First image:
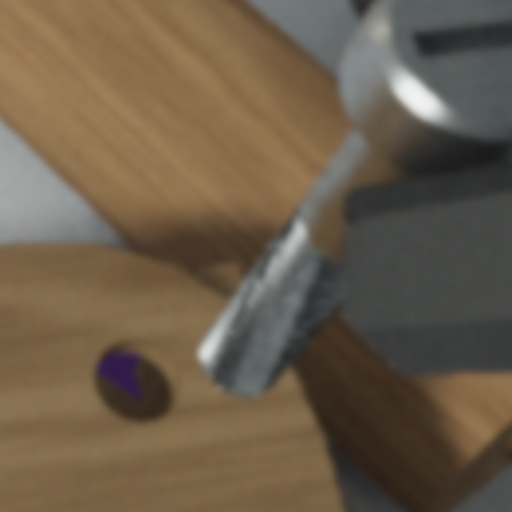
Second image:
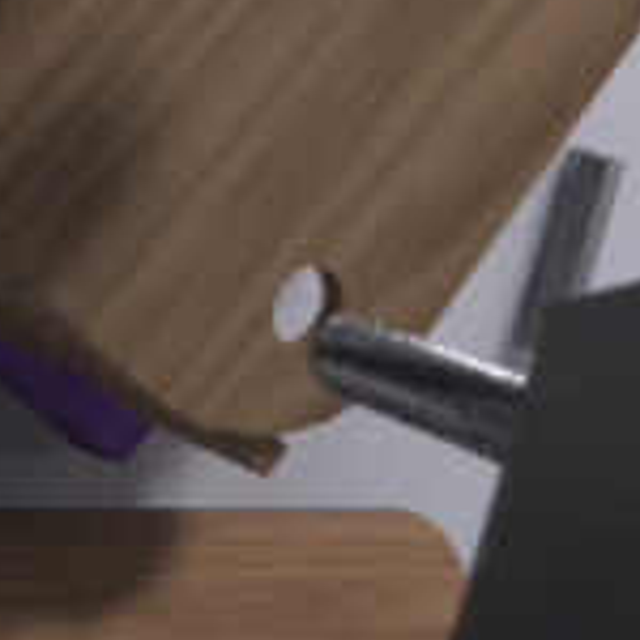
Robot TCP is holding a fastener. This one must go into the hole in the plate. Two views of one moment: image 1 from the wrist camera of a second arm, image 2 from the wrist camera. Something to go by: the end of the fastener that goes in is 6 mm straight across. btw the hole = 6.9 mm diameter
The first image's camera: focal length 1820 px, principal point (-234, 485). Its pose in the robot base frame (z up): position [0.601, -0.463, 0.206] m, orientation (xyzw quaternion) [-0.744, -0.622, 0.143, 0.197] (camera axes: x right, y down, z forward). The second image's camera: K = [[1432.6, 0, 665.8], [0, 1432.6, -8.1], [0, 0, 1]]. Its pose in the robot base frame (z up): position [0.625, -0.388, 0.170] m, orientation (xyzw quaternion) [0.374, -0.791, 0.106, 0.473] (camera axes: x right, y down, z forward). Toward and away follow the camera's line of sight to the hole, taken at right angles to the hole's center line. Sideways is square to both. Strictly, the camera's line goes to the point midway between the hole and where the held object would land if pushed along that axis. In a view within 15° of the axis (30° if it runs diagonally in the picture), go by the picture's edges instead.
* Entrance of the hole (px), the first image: (138, 380)
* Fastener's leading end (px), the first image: (240, 361)
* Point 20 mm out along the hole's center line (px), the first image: (216, 271)
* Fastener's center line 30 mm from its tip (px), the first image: (408, 139)
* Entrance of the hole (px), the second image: (308, 307)
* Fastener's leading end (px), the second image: (338, 351)
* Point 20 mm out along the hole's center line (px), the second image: (471, 362)
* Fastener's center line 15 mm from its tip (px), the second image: (476, 406)
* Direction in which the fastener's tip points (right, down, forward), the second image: [-0.78, -0.10, 0.62]
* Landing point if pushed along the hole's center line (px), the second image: (255, 321)
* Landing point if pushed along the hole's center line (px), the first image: (196, 413)
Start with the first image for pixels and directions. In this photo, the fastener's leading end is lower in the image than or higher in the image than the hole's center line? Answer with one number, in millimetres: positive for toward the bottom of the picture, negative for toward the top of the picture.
2.6
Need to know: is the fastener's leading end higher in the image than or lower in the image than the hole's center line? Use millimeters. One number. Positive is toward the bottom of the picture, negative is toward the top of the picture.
2.6
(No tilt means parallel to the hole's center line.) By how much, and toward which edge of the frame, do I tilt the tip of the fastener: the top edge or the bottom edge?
2° toward the top edge
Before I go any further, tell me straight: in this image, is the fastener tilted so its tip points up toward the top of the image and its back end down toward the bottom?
No
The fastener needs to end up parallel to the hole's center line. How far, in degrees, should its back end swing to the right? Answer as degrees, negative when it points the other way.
0
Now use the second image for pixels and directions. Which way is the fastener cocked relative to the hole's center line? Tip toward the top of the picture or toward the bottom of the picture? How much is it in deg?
Up, 2 degrees
